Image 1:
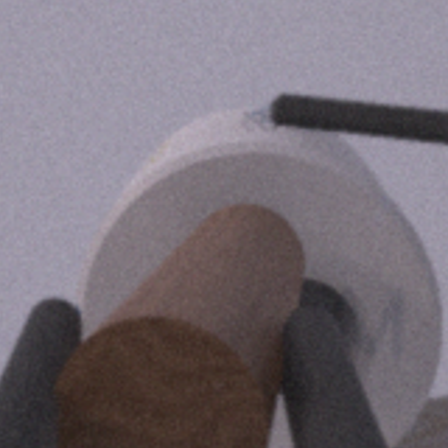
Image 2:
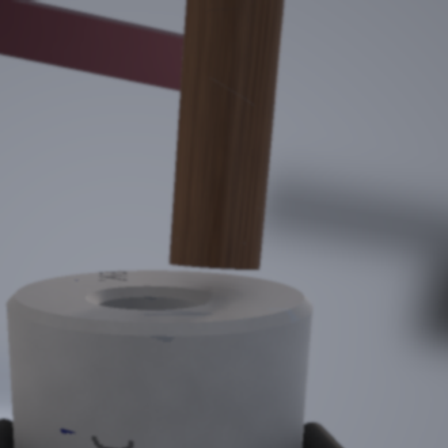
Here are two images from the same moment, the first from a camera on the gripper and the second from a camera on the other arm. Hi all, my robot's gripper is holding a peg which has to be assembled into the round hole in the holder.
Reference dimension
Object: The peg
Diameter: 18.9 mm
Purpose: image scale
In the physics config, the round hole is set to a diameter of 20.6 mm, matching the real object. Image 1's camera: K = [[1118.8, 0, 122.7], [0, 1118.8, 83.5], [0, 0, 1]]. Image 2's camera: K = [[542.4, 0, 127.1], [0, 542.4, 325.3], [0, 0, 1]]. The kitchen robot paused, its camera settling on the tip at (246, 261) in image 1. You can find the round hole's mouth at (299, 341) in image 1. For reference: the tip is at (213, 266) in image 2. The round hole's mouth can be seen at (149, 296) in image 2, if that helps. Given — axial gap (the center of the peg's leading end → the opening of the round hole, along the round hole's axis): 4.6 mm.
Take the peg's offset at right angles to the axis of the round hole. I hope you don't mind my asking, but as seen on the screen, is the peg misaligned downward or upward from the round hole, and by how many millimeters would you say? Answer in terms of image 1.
Upward, 14.2 mm
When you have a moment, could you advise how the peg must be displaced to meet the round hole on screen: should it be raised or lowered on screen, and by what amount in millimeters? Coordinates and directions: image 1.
Lowered, 14.2 mm
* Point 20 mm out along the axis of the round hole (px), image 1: (304, 380)
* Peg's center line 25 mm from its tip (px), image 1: (230, 290)
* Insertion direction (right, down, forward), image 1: [0.12, -0.06, 0.99]
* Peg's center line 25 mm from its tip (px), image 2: (223, 142)
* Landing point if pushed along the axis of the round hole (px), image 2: (213, 288)
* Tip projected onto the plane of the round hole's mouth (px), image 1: (246, 255)
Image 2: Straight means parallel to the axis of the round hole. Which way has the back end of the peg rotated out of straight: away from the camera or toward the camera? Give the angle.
Away from the camera, 5°
